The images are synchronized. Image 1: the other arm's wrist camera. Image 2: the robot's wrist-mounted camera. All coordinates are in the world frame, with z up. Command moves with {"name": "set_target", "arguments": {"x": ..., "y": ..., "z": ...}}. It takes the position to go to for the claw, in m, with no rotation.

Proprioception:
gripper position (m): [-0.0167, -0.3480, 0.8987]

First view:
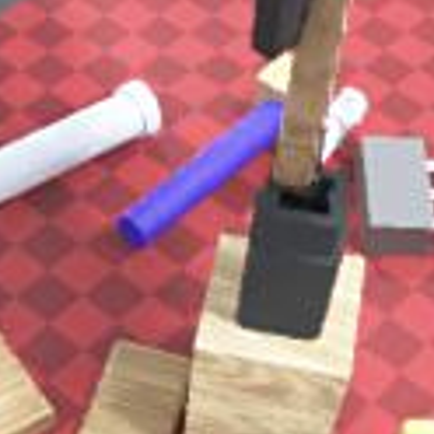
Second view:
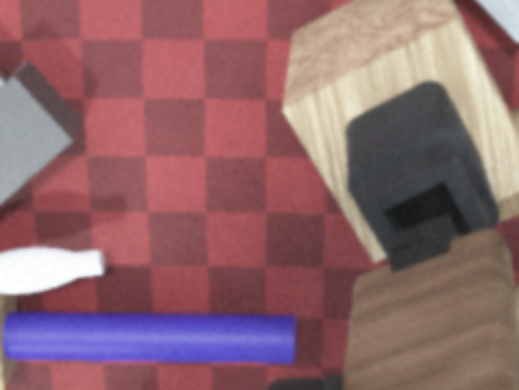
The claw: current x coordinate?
-0.0167

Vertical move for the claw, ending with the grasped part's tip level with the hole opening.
{"name": "set_target", "arguments": {"x": -0.0167, "y": -0.3480, "z": 0.8969}}
